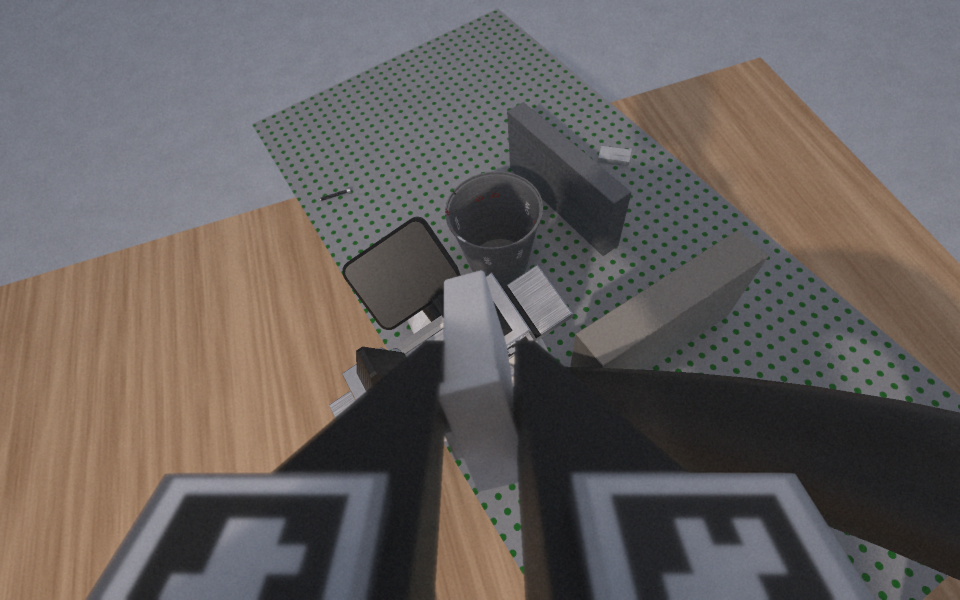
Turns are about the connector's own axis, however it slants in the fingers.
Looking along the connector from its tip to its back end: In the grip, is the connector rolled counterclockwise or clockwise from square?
Clockwise
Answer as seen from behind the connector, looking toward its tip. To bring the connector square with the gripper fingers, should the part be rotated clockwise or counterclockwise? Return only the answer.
Clockwise
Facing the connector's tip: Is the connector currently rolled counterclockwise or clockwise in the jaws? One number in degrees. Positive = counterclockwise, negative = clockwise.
-15
